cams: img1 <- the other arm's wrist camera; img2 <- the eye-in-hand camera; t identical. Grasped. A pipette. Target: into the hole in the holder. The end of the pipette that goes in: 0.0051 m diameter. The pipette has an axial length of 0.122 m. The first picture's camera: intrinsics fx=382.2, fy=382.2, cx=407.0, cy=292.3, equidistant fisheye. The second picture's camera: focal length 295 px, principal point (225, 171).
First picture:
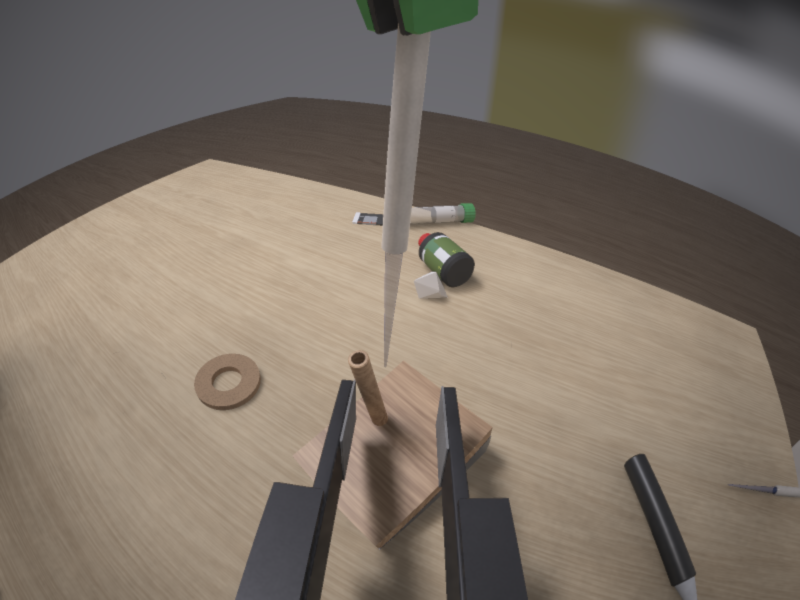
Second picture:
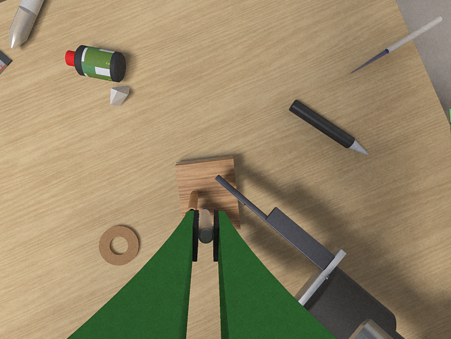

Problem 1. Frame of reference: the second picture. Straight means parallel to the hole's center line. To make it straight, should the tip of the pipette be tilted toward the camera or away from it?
The tip should be tilted 13° toward the camera.
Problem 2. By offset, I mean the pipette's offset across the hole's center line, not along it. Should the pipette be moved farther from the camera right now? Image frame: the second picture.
Yes
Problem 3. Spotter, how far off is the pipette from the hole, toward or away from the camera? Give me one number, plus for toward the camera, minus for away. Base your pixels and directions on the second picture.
+6.1 mm
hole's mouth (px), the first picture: (358, 358)
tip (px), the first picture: (385, 366)
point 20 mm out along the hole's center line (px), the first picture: (346, 324)
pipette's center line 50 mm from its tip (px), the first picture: (394, 247)
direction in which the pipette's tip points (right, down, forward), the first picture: [-0.09, 0.78, 0.62]
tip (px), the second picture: (204, 206)
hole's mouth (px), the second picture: (191, 211)
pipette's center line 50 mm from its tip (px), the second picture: (204, 214)
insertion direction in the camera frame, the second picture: [-0.06, -0.21, 0.98]
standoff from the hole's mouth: 1.5 mm
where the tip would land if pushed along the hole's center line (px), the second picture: (204, 206)
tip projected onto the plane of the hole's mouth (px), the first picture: (385, 368)
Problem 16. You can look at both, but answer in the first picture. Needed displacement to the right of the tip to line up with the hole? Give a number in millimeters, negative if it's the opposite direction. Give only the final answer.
-8.7
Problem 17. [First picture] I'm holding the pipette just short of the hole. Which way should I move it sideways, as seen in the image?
Left.
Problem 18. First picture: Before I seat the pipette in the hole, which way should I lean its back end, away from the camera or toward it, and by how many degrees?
Toward the camera, by 4 degrees.
